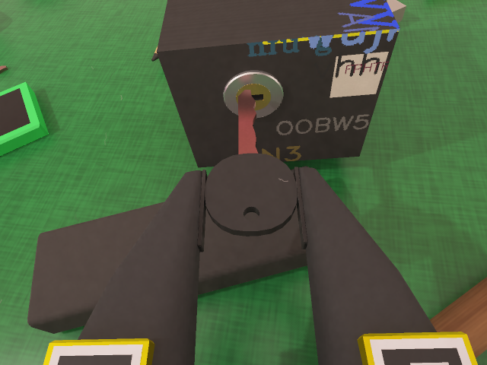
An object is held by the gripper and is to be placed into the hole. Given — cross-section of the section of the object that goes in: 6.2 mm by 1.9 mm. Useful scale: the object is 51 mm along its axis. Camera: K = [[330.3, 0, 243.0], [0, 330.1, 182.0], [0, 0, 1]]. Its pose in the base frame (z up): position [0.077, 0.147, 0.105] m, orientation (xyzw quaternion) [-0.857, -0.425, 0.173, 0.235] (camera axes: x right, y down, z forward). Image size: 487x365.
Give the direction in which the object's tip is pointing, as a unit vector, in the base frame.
[-0.82, 0.57, 0.00]

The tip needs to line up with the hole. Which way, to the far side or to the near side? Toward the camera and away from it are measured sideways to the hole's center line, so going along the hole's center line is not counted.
far side

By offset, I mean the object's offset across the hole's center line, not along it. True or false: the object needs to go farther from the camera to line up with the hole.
True

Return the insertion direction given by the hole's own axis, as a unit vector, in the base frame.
[-0.82, 0.57, 0.00]

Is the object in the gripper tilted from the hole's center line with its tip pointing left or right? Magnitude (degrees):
0°

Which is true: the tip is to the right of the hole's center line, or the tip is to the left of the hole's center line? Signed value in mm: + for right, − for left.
-1.9

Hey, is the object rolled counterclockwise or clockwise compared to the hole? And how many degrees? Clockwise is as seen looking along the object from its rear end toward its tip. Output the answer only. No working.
4° clockwise

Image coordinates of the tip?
[247, 92]

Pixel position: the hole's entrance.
[253, 97]

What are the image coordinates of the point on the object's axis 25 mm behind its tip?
[249, 150]

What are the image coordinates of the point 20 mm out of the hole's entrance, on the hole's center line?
[255, 141]

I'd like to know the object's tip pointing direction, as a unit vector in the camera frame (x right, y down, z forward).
[-0.01, -0.83, 0.55]

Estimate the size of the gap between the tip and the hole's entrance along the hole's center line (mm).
2.5

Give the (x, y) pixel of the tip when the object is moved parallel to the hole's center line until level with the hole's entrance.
[247, 86]
